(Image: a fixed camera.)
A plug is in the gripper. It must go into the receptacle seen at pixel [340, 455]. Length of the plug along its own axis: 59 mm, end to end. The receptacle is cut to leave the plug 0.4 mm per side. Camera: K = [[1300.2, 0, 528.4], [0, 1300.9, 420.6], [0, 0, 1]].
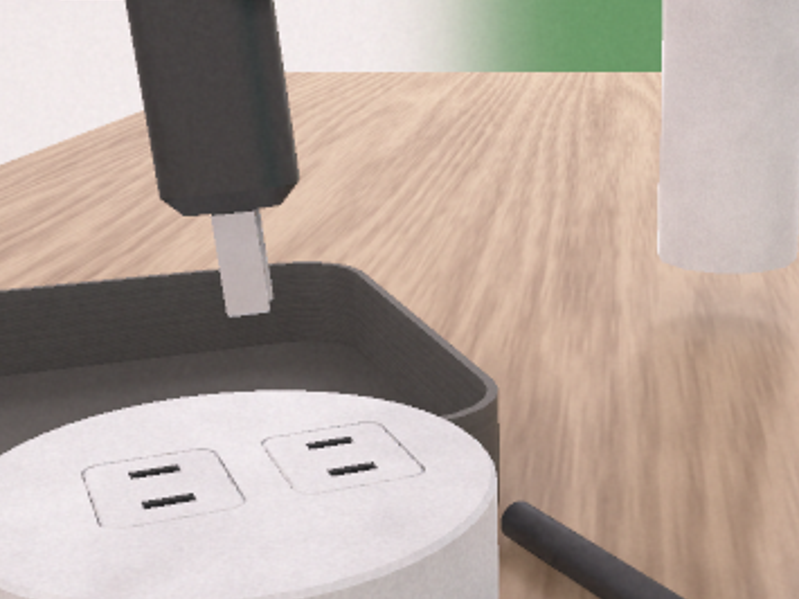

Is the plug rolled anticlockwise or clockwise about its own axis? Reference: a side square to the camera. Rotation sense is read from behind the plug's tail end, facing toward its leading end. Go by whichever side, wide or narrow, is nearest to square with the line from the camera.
Clockwise
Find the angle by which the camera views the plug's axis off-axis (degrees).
82
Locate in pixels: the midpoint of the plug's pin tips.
[251, 308]
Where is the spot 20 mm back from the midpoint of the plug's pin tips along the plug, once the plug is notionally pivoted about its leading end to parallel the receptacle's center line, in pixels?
[240, 178]
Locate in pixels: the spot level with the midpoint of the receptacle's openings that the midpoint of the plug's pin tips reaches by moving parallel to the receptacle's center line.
[264, 467]
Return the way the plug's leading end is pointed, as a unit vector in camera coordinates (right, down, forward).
[0.10, 0.96, 0.25]
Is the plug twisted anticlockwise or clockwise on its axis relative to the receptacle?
Clockwise
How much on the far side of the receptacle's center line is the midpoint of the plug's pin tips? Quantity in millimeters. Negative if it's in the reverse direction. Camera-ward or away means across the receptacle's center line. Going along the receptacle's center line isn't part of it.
-3
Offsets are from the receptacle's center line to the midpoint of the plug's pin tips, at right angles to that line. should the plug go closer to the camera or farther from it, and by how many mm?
farther from the camera, 3 mm
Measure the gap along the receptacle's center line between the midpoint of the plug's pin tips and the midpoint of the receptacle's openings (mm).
27
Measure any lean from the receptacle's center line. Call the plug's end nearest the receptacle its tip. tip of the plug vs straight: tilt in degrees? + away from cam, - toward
-7°
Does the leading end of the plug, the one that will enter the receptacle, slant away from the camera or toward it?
toward
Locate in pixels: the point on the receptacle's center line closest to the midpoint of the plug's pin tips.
[331, 299]
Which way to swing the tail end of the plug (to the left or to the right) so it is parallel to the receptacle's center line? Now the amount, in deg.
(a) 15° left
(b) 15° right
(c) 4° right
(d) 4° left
c
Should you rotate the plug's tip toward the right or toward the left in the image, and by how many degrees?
Toward the left, 4°
